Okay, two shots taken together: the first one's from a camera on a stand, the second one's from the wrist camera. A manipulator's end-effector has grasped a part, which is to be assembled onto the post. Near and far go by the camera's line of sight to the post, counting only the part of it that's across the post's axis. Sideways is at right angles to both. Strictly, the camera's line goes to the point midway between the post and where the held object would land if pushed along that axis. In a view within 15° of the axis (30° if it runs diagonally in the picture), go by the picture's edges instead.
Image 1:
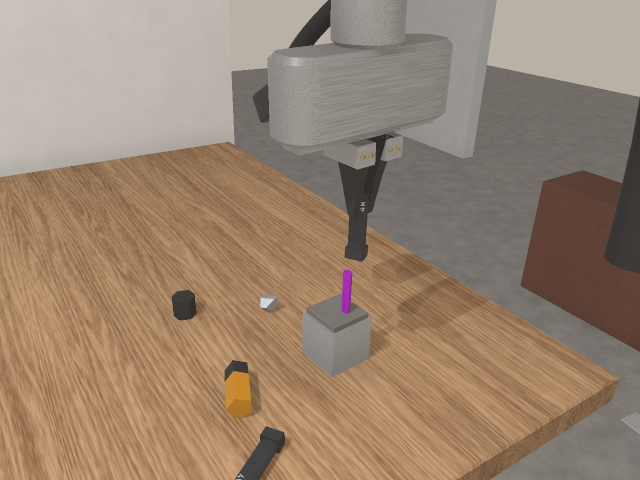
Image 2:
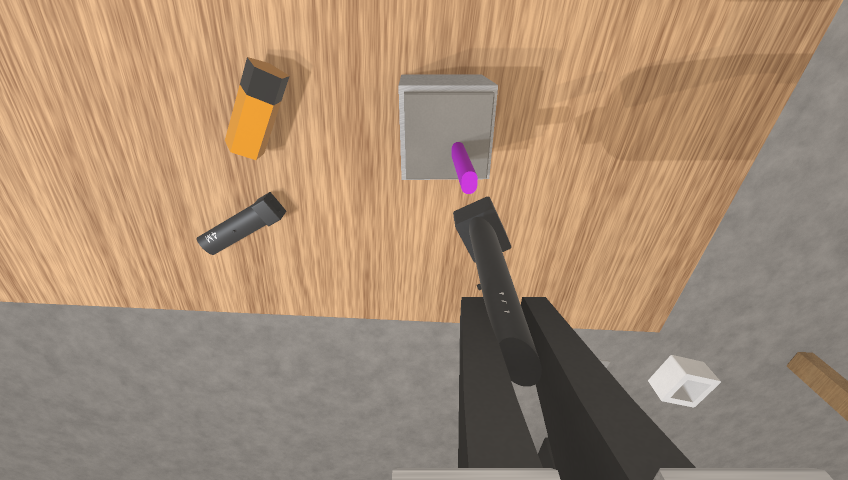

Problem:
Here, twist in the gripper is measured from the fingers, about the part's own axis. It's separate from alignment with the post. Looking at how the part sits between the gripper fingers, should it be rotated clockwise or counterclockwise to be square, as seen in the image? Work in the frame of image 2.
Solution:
Clockwise
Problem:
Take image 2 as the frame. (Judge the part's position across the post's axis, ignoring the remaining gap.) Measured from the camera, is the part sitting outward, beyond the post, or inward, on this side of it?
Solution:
Outward
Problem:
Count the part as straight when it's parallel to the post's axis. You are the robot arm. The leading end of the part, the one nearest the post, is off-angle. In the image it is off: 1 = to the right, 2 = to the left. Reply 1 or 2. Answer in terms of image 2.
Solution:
1
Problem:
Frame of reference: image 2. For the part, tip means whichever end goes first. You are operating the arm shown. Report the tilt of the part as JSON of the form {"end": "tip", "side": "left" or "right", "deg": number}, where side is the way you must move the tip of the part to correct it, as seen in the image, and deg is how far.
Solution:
{"end": "tip", "side": "left", "deg": 1.6}
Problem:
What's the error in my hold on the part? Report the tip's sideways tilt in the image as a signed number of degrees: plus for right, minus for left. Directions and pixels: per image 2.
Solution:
1.6°
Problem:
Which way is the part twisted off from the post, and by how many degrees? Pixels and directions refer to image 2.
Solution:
Counterclockwise, 27.1°
